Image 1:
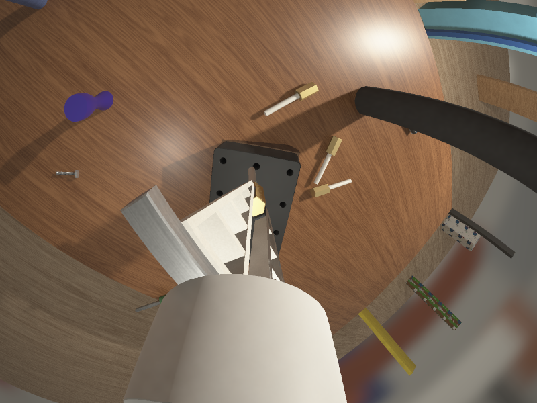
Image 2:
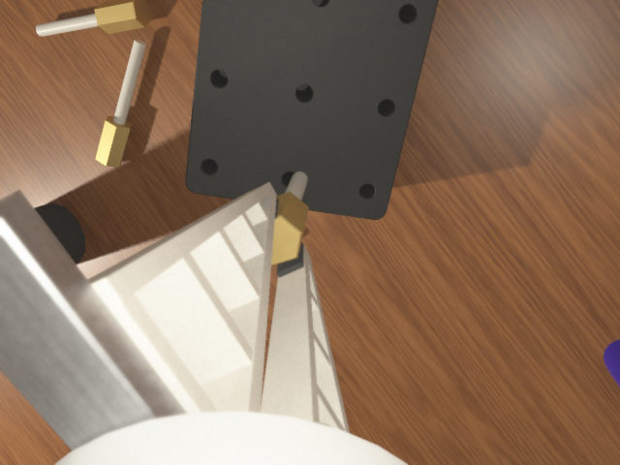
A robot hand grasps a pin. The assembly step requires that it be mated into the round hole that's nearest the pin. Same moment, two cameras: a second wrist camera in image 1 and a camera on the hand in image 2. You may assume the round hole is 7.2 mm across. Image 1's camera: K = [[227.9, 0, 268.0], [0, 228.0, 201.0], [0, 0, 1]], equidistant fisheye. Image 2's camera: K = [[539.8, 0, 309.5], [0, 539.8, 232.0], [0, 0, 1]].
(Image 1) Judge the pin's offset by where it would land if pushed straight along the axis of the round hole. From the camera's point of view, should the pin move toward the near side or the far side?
Toward the near side.

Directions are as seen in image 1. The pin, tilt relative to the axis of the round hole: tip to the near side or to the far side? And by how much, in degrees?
Near side, 0.3°

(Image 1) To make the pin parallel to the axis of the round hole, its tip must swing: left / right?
Right
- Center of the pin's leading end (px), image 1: (251, 170)
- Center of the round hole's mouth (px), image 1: (256, 166)
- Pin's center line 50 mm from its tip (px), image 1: (253, 190)
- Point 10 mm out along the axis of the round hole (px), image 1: (255, 169)
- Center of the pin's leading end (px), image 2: (299, 179)
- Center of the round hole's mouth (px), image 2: (289, 179)
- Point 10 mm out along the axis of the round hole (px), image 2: (290, 186)
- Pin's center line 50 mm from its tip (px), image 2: (286, 214)
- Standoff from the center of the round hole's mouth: 6.6 mm
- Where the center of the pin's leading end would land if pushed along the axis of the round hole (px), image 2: (299, 175)
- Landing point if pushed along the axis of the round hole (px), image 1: (252, 168)

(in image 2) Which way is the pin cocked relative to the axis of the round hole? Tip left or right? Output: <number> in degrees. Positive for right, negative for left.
7.4

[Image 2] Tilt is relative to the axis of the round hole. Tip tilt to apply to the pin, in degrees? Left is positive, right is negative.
+7.4°
